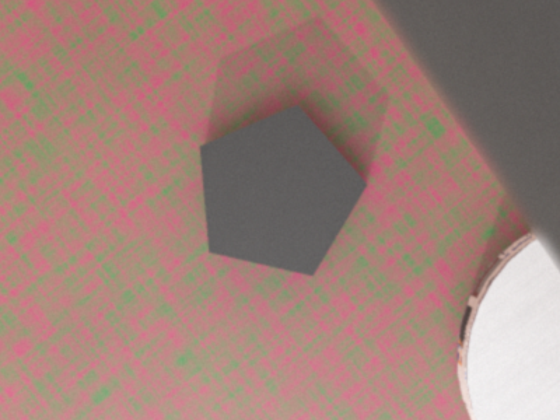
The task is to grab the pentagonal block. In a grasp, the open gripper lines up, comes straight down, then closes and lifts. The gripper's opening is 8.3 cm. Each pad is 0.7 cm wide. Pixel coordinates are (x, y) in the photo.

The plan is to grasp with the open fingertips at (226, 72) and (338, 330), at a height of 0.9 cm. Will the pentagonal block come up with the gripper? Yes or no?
Yes
